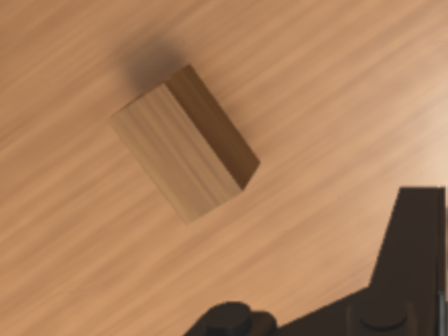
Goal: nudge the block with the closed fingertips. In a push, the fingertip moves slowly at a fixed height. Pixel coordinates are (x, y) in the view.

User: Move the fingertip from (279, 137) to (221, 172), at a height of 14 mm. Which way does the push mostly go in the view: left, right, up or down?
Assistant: left

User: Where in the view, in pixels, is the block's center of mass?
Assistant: (188, 142)

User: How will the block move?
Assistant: It slides, and turns clockwise by about 35° (seen from above).
